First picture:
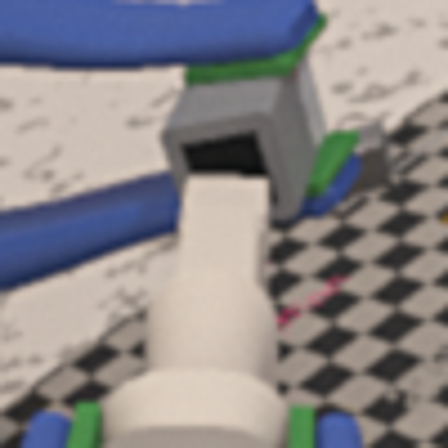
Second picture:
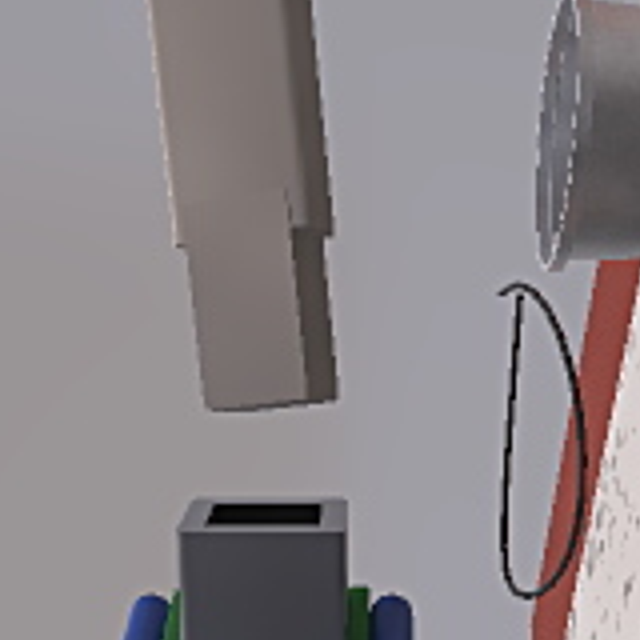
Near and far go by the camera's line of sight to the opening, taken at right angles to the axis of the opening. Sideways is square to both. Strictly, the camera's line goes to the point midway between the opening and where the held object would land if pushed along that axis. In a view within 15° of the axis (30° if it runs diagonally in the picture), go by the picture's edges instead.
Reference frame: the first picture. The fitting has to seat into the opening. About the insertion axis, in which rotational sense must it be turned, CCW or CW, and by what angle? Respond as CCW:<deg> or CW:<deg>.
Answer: CCW:15

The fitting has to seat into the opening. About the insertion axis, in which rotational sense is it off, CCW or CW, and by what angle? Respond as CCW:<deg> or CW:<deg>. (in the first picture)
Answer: CW:15

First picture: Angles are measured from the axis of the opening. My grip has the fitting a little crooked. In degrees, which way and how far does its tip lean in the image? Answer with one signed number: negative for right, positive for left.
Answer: 5°

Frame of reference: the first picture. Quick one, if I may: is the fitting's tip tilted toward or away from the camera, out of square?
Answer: Away

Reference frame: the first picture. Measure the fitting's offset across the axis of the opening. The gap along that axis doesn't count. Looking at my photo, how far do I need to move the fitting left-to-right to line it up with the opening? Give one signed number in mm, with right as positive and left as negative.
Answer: -1.7 mm
